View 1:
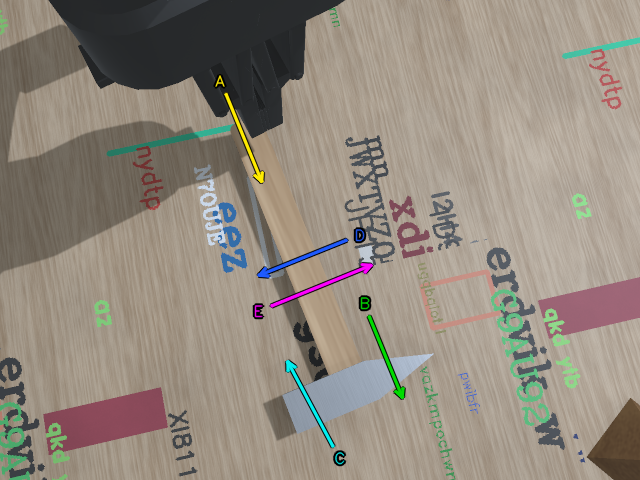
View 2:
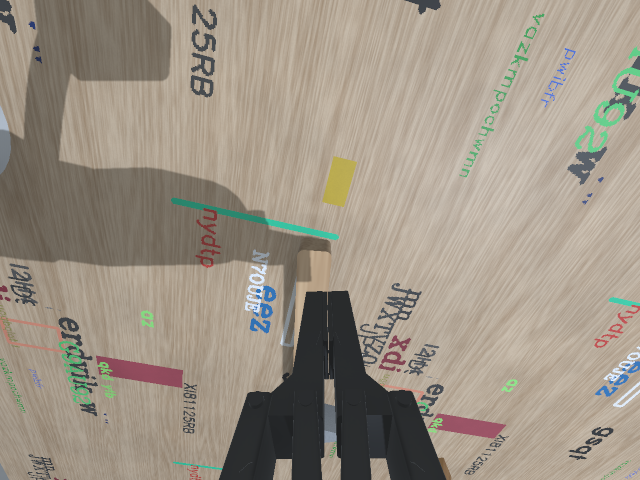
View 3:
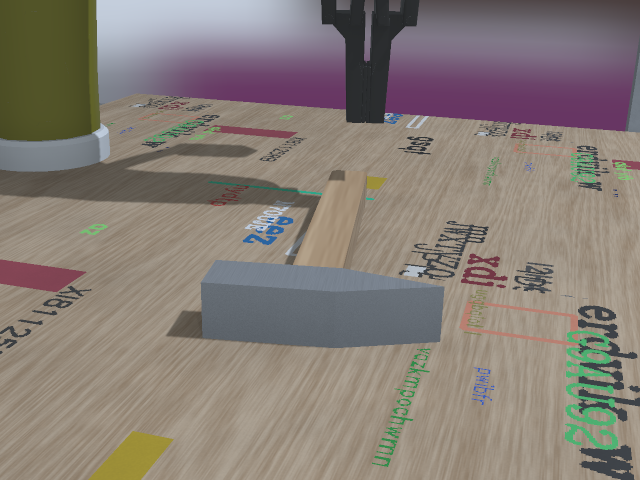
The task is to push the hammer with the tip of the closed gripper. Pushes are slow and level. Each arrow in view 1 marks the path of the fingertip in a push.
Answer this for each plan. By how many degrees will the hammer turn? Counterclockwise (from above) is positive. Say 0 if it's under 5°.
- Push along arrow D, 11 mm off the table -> 33
